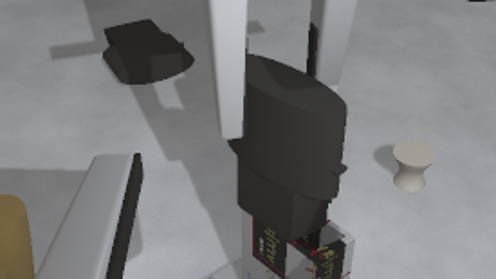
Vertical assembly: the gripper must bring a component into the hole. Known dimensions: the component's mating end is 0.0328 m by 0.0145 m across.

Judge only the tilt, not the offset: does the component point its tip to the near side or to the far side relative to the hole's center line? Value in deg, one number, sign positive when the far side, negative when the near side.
0
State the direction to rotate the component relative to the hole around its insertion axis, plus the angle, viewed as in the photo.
clockwise, 3°
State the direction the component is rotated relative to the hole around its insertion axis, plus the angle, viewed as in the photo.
counterclockwise, 3°
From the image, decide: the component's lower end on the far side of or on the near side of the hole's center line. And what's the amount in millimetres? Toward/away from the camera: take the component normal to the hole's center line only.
Far side, 3 mm
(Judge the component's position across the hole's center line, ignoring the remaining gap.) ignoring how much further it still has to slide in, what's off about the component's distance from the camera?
it's too far
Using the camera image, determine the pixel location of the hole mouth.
(297, 222)
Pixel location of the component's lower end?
(277, 215)
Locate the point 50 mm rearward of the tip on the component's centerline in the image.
(282, 95)
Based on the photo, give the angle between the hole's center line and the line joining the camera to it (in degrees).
48°
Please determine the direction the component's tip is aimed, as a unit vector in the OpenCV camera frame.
[-0.02, 0.84, 0.54]
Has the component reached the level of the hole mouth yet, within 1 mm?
Yes
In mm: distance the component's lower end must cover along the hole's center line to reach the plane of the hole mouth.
0 mm
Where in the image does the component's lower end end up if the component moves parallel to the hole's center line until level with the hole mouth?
(277, 215)
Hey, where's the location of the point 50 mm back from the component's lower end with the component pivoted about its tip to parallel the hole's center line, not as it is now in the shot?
(282, 95)
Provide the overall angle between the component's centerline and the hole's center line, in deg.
0°
